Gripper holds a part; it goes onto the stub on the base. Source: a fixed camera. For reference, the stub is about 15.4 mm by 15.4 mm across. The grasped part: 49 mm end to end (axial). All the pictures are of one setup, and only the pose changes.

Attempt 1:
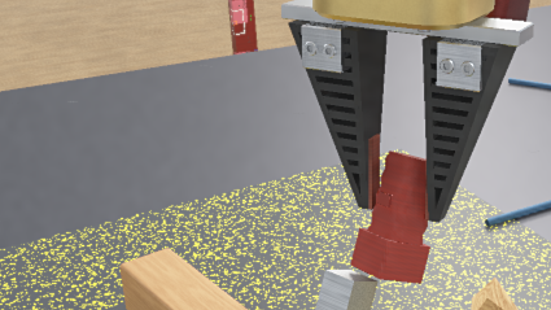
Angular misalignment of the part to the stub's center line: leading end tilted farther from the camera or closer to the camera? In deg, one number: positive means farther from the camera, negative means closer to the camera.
-1
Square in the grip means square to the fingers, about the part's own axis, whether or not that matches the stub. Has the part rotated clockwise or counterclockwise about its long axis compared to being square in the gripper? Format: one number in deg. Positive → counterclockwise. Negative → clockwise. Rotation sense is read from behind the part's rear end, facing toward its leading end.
-30
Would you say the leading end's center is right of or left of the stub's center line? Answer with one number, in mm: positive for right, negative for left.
13

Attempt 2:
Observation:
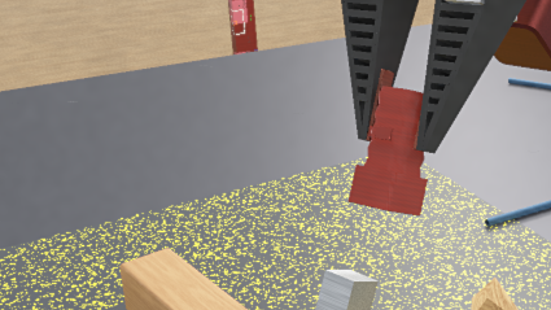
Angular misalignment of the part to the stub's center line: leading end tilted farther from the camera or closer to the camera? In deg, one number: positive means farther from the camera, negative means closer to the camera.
-5
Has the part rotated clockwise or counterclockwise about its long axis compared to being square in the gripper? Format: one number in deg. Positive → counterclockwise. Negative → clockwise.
-3
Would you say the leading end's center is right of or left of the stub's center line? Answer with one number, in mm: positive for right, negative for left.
6

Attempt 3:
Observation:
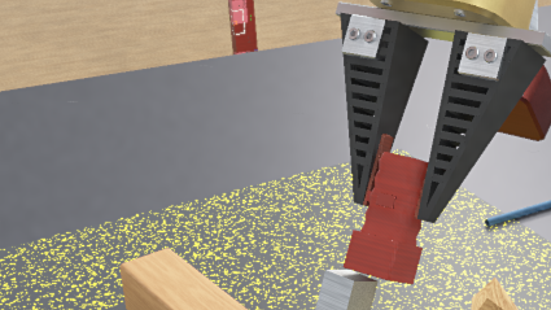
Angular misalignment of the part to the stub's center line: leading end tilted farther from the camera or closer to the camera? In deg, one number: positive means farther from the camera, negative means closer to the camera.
-8
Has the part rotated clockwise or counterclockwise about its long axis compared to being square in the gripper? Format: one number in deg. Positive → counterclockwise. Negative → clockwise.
0
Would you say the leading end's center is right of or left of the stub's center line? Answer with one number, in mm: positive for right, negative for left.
10

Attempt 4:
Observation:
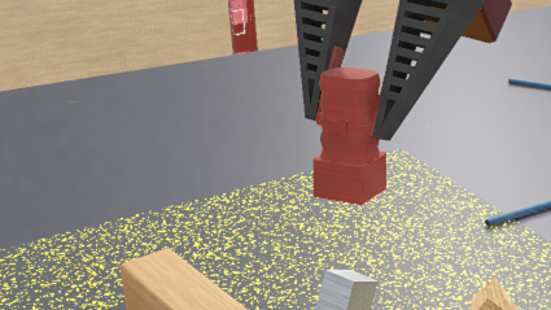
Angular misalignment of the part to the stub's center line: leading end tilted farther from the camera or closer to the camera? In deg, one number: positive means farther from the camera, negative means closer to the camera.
14
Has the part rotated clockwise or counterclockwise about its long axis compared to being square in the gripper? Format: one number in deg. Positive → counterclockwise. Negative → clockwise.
1
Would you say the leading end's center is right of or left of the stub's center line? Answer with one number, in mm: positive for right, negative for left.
-9

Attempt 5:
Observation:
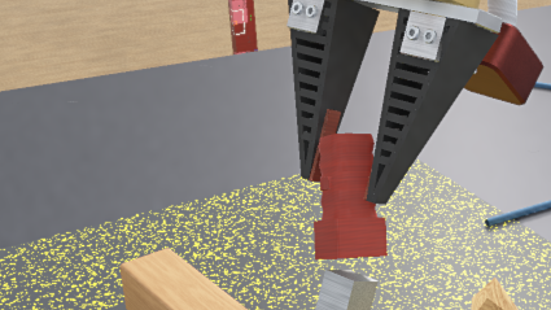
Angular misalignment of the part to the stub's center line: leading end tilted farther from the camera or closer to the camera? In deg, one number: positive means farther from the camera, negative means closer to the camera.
-9
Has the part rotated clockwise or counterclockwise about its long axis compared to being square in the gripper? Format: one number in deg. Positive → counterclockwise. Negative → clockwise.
-22
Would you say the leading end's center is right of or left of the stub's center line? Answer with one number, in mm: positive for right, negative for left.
-2

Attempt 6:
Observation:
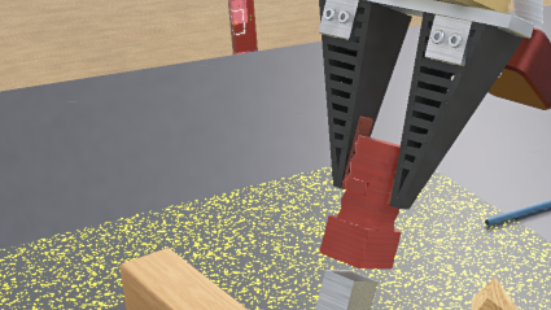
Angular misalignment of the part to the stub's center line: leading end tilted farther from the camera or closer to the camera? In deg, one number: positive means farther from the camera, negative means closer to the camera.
0
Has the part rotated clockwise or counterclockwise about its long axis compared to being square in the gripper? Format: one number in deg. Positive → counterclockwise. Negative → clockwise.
0
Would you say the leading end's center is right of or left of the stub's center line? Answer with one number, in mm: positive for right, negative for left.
0

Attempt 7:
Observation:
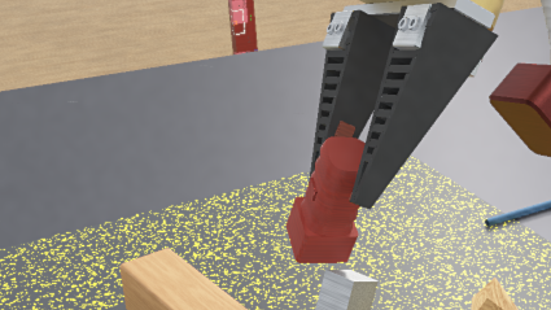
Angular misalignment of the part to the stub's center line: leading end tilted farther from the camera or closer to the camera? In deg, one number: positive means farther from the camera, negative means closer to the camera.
33
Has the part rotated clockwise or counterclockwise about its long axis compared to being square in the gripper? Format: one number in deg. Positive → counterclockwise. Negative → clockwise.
-5
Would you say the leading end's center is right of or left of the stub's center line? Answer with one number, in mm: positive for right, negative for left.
-17

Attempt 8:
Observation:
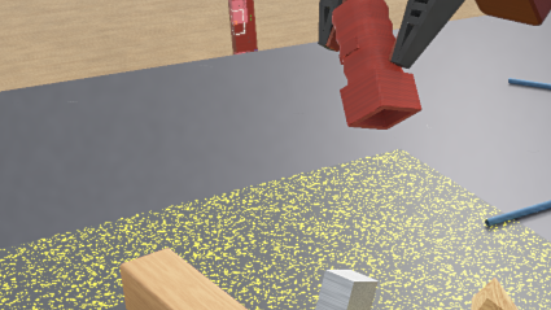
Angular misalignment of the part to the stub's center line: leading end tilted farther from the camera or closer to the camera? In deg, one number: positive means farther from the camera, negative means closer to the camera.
-22
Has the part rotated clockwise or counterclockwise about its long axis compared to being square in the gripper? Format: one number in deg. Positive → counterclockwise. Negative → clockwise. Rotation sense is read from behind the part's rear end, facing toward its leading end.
-9
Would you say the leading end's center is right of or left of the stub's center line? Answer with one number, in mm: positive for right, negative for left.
-3
